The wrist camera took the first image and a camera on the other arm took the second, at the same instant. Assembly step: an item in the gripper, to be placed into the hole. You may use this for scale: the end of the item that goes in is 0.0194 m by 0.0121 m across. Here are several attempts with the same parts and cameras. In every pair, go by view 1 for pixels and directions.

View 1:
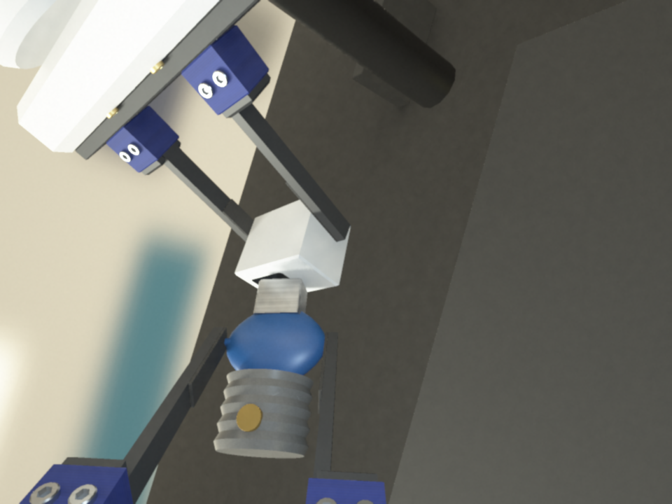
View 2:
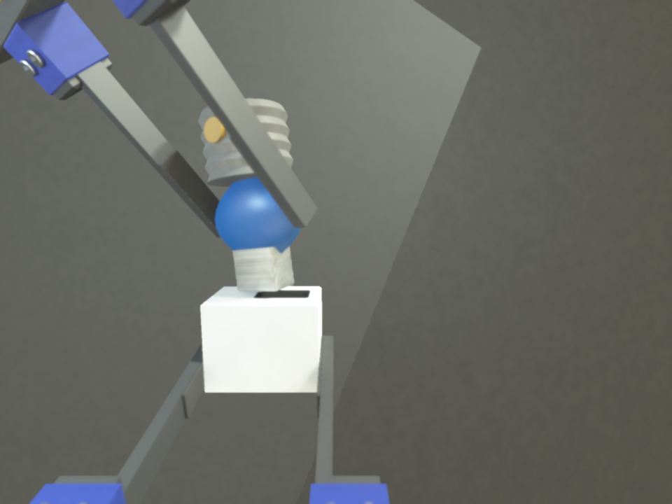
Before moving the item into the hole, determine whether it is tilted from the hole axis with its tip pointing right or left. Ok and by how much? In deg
7.2° left
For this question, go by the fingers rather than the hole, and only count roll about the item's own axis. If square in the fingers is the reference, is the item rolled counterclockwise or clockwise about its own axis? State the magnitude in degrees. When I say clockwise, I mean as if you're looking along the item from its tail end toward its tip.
9.1° counterclockwise
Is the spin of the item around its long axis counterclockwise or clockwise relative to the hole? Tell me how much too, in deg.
29.0° clockwise
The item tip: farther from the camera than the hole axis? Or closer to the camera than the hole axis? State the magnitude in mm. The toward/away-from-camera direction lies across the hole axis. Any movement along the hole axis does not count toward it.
5.2 mm closer
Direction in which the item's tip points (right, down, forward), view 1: [0.05, -0.83, 0.55]

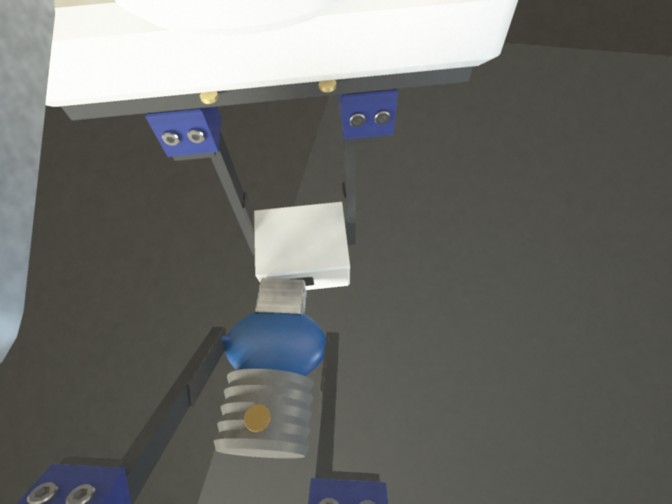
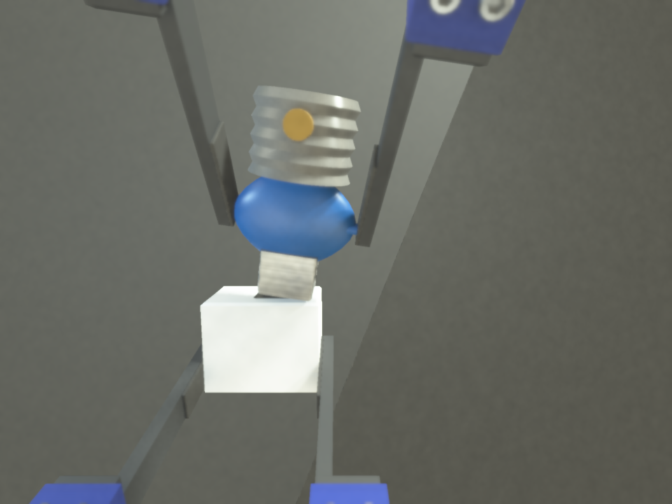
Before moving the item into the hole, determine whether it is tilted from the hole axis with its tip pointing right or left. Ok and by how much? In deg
9.4° right
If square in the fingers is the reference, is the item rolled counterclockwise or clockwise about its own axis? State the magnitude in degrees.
0.0°
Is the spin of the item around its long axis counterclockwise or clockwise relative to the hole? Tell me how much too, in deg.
1.9° clockwise
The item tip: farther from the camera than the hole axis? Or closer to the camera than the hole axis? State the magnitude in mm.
8.1 mm closer
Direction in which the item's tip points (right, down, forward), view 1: [0.05, -0.83, 0.55]

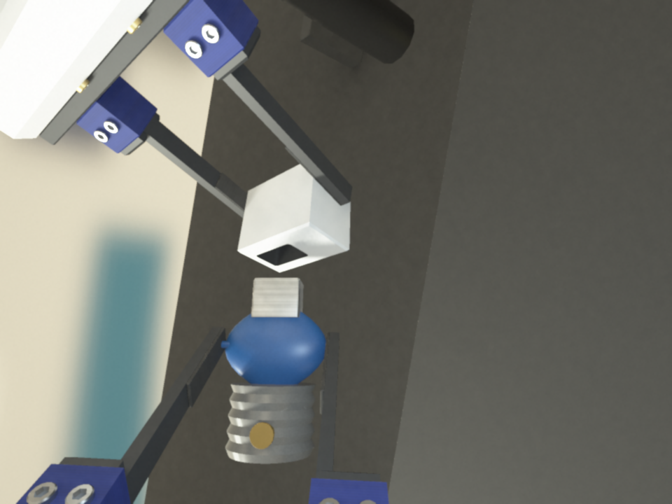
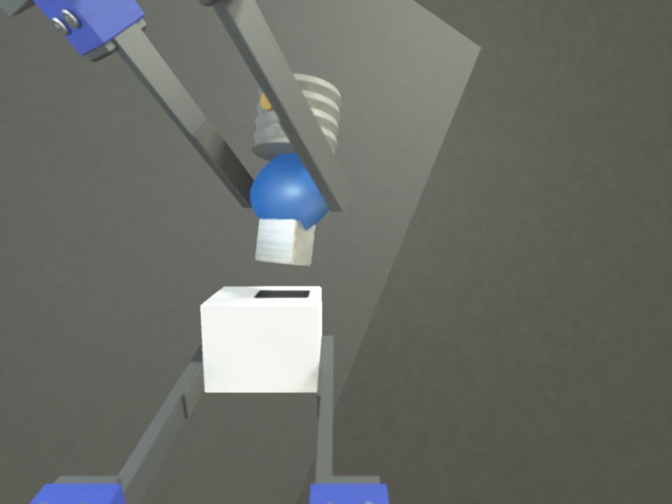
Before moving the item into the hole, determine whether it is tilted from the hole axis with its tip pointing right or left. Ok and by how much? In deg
3.4° left
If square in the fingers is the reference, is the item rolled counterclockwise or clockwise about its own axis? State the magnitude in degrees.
2.0° counterclockwise
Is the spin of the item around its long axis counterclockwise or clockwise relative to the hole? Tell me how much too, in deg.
34.8° clockwise
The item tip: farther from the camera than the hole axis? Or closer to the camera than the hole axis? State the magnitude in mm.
0.1 mm farther
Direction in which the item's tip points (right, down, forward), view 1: [0.01, -0.96, 0.28]

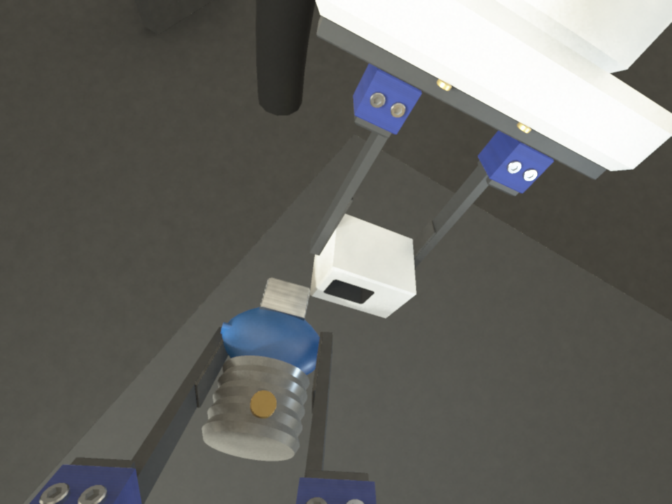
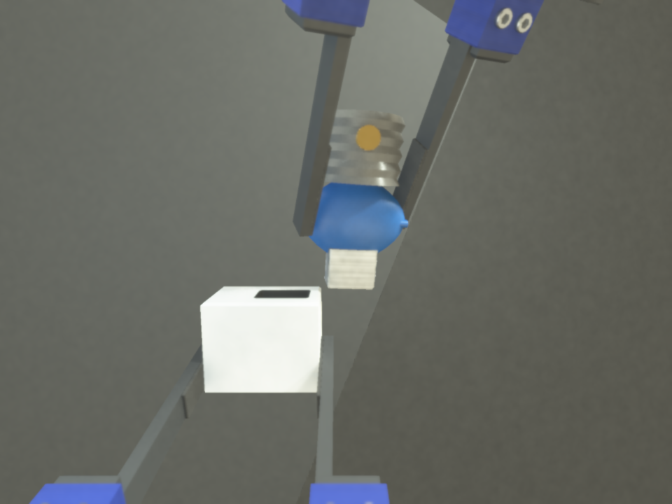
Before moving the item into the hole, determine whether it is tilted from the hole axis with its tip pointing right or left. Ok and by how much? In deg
2.3° right
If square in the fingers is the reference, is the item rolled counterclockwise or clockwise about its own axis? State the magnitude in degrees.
17.3° clockwise
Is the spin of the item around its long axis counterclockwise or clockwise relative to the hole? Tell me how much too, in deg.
7.4° counterclockwise
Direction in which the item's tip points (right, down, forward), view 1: [0.10, -0.72, 0.69]

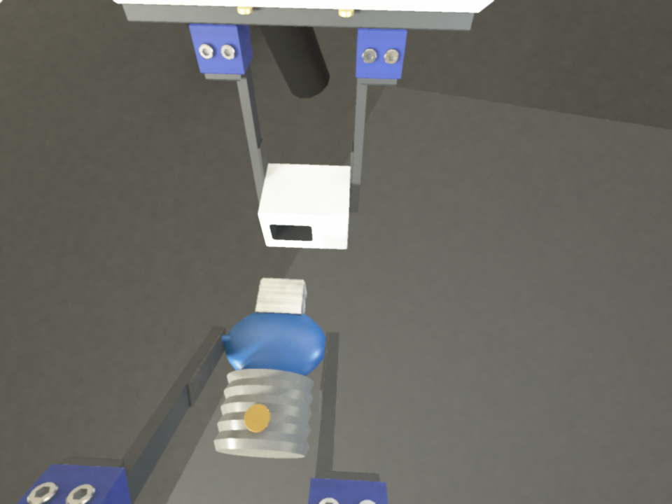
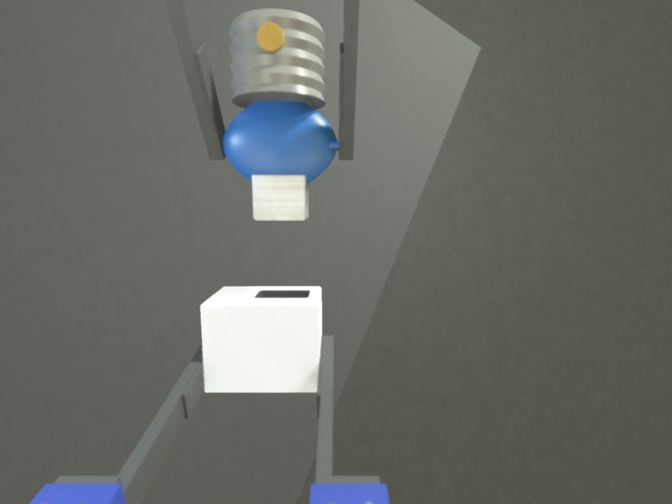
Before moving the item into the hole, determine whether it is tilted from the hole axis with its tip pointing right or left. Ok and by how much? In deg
0.0°
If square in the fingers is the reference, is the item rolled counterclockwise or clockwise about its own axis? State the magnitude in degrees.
0.0°
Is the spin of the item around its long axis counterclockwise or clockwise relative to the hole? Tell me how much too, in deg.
0.0°
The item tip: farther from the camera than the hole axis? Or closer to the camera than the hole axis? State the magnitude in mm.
0.0 mm
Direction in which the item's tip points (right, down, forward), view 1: [0.05, -0.83, 0.55]

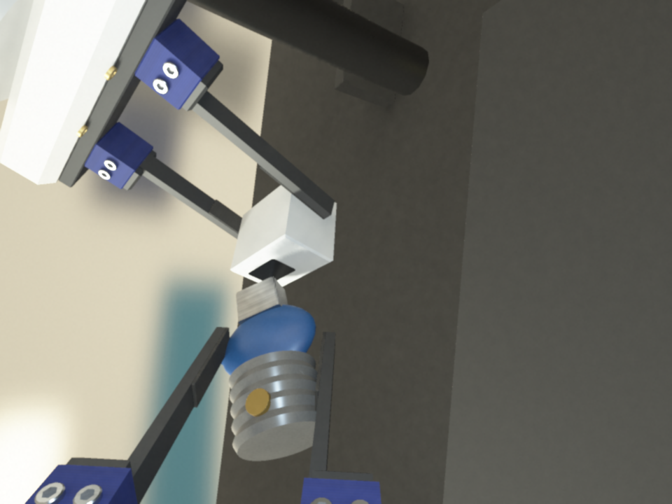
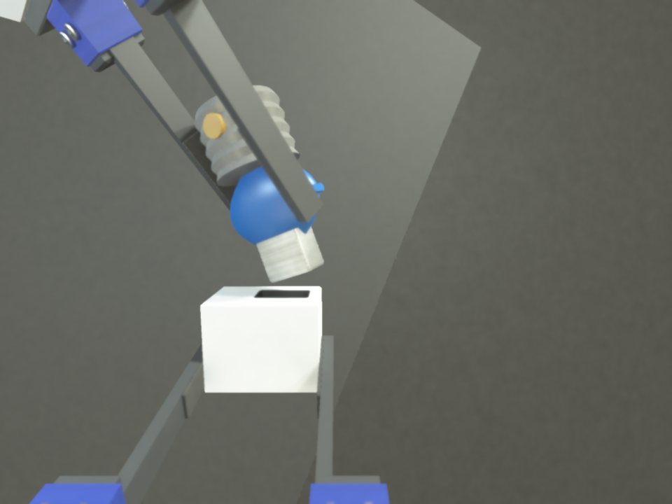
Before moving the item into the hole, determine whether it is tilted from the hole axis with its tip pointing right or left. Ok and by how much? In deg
14.2° left
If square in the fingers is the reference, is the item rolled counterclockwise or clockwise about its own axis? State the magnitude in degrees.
20.9° counterclockwise
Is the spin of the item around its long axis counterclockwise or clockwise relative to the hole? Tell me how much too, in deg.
26.9° clockwise
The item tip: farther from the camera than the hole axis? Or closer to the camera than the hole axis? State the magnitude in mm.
4.7 mm farther
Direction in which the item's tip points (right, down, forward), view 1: [-0.25, -0.69, 0.68]
